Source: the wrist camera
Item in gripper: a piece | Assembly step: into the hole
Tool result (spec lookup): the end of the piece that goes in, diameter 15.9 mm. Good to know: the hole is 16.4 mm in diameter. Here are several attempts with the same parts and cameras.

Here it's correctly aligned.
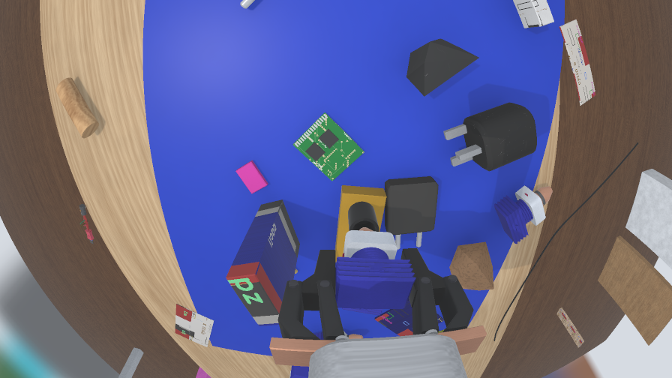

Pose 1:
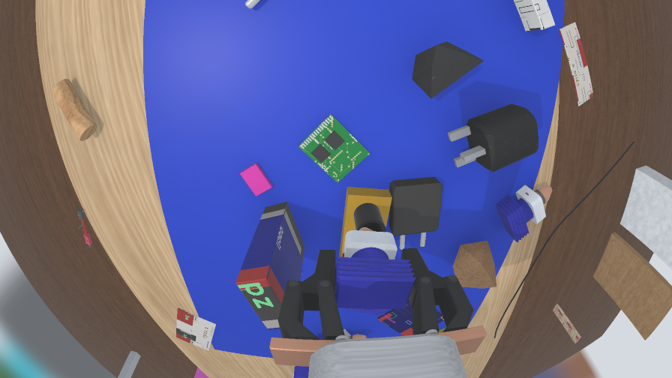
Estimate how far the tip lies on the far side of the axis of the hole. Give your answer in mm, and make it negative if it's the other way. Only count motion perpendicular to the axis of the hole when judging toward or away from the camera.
-2

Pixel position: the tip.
x=364, y=231

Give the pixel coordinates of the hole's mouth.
x=371, y=232

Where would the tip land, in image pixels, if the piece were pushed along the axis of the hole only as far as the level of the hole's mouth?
x=364, y=231

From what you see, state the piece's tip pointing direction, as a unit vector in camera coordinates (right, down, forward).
[0.00, -0.42, 0.91]

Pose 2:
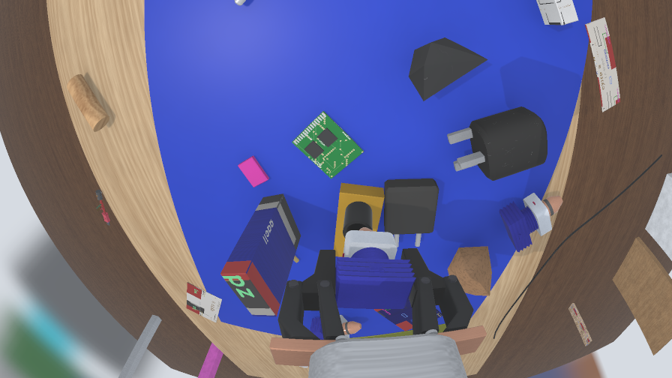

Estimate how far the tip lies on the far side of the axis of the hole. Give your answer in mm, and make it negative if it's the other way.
-2

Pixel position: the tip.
x=364, y=231

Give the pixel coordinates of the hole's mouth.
x=357, y=232

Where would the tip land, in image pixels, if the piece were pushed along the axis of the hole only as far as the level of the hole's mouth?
x=364, y=230

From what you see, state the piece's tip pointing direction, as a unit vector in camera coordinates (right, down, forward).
[0.00, -0.42, 0.91]

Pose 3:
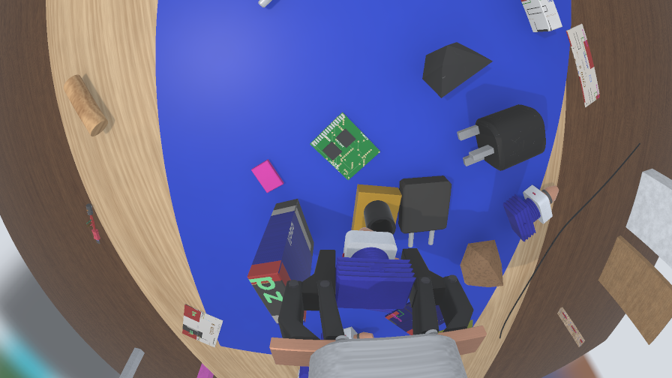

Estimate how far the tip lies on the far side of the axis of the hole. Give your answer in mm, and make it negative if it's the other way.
-3

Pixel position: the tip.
x=364, y=231

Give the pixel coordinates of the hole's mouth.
x=381, y=229

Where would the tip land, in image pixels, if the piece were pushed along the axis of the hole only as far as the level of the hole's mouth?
x=363, y=229

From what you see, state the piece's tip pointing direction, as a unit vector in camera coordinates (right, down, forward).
[0.00, -0.42, 0.91]

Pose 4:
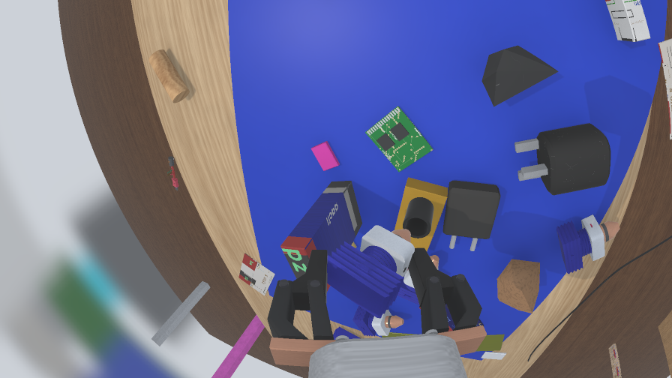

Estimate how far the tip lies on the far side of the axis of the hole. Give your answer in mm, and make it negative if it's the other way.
-3

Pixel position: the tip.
x=406, y=233

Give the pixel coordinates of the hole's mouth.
x=416, y=227

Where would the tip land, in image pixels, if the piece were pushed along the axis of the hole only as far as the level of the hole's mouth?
x=409, y=222

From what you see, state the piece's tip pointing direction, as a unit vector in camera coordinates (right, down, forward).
[0.65, -0.40, 0.65]

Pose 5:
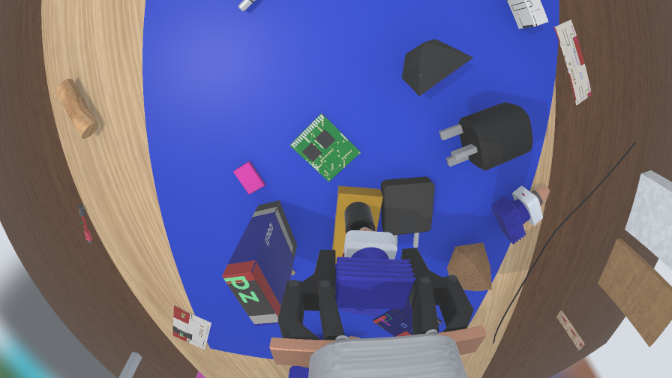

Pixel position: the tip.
x=364, y=231

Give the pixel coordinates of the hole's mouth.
x=360, y=230

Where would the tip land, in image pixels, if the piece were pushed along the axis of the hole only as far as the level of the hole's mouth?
x=364, y=230

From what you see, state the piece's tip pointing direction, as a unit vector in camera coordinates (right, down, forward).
[0.00, -0.42, 0.91]

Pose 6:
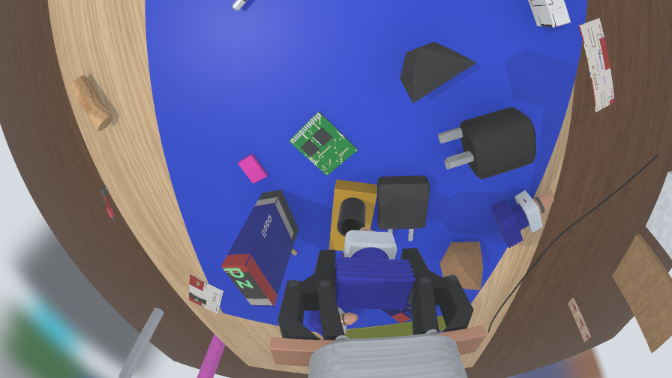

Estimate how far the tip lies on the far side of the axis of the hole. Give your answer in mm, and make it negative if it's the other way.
-6

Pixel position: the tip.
x=364, y=231

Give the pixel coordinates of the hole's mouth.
x=351, y=227

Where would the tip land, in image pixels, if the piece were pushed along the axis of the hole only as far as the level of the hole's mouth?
x=364, y=222

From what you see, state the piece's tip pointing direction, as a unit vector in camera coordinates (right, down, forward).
[0.00, -0.42, 0.91]

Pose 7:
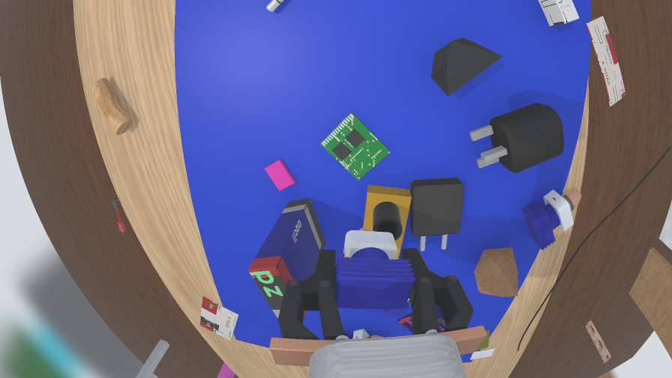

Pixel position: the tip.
x=364, y=231

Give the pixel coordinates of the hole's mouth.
x=387, y=230

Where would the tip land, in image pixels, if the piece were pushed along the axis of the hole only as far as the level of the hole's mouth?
x=364, y=230

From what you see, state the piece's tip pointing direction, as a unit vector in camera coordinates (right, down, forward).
[0.00, -0.42, 0.91]
